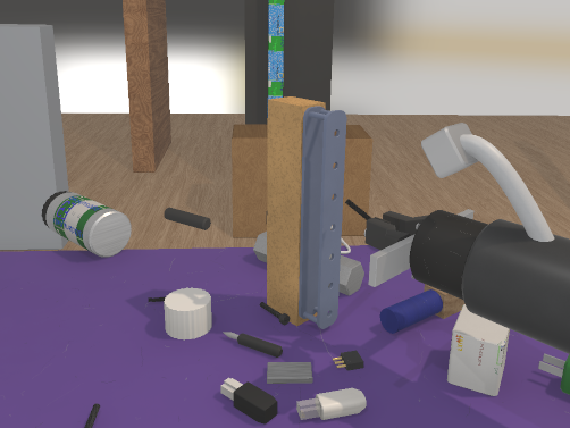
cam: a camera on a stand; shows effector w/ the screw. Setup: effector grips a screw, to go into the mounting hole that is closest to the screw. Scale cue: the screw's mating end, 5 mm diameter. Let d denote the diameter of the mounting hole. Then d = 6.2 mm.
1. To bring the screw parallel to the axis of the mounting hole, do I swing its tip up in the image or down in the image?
Down
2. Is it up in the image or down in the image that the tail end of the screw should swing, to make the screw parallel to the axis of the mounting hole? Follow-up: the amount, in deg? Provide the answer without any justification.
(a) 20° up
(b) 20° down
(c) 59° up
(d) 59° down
a
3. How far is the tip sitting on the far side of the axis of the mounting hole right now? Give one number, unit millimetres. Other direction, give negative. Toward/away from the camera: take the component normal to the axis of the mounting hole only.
0.5
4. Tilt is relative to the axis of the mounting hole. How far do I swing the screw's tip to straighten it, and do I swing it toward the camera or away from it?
26°, away from the camera
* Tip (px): [346, 200]
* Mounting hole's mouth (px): [334, 197]
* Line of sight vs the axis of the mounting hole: 52°
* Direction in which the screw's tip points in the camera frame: [-0.75, -0.61, 0.27]
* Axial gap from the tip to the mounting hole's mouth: 13.2 mm
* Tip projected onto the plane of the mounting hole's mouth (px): [334, 196]
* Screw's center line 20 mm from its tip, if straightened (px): [365, 207]
